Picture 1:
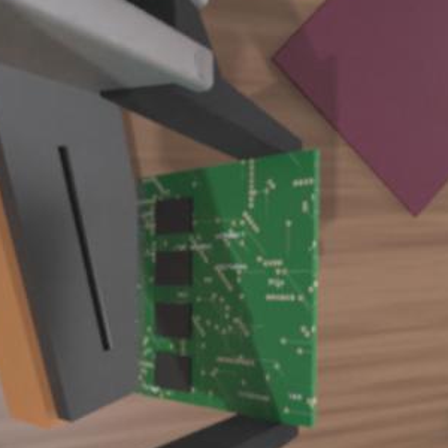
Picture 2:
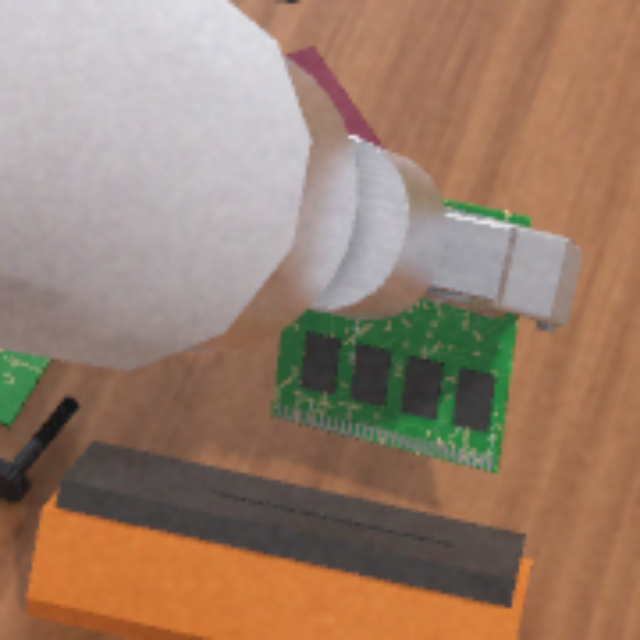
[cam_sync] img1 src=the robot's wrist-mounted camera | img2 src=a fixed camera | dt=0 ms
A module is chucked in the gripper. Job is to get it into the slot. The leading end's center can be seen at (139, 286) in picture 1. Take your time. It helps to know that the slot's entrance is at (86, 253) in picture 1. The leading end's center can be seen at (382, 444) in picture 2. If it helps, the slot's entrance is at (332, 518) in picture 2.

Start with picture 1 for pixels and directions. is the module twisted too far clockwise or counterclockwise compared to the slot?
clockwise
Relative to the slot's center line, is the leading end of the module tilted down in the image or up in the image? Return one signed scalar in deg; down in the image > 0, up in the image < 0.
2
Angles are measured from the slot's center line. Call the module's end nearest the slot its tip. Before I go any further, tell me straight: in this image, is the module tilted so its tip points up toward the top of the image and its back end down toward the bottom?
No
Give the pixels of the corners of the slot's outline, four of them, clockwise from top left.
(57, 146), (66, 146), (111, 348), (104, 351)
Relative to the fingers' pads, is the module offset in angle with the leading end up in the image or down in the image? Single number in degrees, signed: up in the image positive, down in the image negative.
0
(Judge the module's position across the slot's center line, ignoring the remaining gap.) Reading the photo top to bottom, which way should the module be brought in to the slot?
Toward the top
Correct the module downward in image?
No
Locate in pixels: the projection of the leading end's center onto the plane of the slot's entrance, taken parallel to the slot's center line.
(93, 282)
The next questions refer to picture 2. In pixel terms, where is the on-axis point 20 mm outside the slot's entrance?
(346, 443)
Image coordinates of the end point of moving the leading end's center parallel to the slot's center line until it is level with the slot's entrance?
(367, 525)
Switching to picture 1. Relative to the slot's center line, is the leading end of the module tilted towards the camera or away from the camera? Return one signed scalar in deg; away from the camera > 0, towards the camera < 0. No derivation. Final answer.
3
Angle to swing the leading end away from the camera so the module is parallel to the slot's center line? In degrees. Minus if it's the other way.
-3
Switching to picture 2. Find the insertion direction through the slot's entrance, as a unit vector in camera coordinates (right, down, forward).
[-0.18, 0.98, 0.13]
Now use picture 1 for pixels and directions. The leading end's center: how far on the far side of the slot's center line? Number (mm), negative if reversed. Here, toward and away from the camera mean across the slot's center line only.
2.6
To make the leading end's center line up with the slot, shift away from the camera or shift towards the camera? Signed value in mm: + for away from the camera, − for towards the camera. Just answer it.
-2.6
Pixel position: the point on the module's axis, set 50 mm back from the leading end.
(264, 288)
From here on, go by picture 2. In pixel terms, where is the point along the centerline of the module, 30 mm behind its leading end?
(396, 330)
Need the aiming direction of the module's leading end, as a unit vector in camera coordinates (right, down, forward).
[-0.11, 0.98, 0.16]
